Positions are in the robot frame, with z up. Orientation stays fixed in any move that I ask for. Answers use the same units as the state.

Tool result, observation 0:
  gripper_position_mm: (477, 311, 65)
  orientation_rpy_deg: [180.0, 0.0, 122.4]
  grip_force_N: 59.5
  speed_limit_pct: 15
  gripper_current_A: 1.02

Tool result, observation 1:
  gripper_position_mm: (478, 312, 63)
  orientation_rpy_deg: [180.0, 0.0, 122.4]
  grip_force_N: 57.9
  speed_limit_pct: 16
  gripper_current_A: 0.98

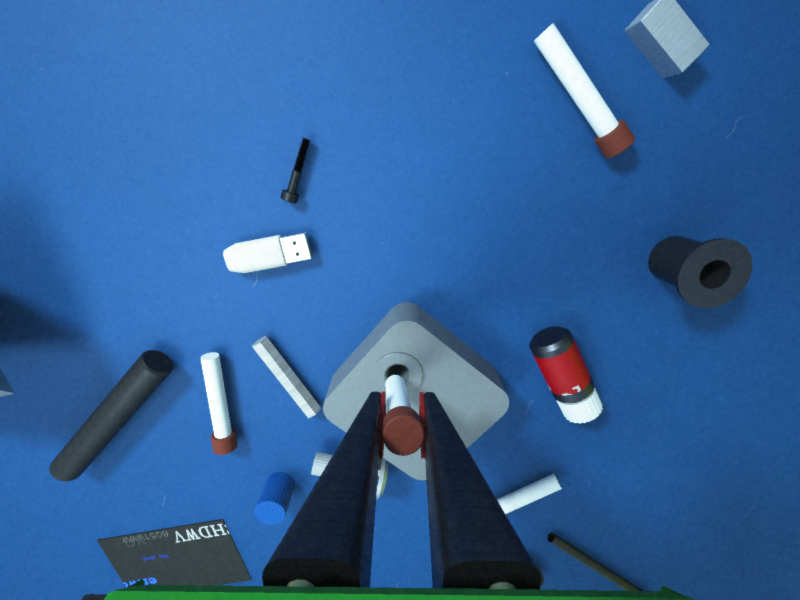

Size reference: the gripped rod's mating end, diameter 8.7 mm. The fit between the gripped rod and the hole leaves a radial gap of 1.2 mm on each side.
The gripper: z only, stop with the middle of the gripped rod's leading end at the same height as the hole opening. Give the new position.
(478, 312, 56)
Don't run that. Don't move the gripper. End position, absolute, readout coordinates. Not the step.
(478, 312, 63)
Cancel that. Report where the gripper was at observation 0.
(477, 311, 65)
